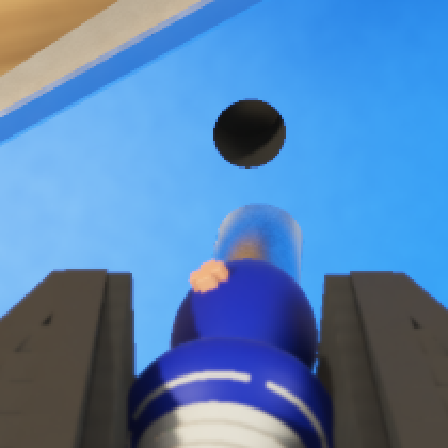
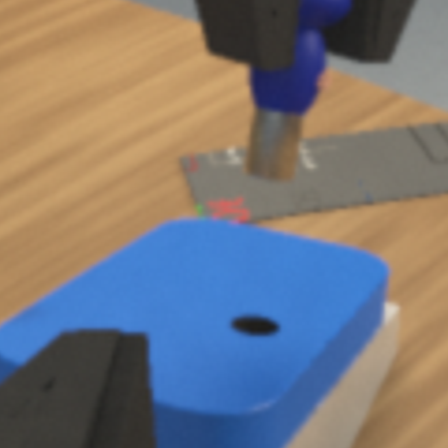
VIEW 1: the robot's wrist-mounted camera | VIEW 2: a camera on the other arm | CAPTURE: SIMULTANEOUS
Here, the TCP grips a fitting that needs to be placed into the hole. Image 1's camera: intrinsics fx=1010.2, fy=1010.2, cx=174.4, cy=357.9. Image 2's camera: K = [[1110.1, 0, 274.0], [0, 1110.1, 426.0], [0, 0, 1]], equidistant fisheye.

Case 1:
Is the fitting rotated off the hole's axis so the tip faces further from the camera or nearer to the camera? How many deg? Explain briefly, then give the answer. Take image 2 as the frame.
If it were straight, the fitting would be seen about 74° from end-on
It's seen about 79° from end-on
Its rear end leans 79 - 74 = 5° further from the camera, so its tip points nearer to the camera
Final answer: 5° nearer
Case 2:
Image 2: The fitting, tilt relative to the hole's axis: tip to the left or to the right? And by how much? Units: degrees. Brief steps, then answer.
Tip at (268, 175)
10 mm back along its center line: (278, 119)
If it were straight, that would be at (273, 120)
The difference has a component of 4.7 px to the right
At about 5.84 px/mm, that's 4.7 / 5.84 = 0.8 mm
Its rear end leans asin(0.8 / 10) = 5° that way, so its tip points to the left
Final answer: 5° left
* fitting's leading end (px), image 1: (260, 240)
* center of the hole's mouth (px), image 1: (249, 134)
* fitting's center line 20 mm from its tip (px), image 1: (242, 349)
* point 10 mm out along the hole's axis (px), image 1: (252, 166)
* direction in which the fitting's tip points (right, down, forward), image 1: [0.14, -0.57, 0.81]
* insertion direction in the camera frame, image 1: [0.02, -0.56, 0.83]
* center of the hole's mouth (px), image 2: (255, 325)
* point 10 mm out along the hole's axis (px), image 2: (259, 275)
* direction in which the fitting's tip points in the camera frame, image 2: [-0.17, 0.90, 0.40]
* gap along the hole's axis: 28.8 mm
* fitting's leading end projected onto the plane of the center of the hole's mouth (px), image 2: (254, 325)
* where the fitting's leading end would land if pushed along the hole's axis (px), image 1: (249, 134)
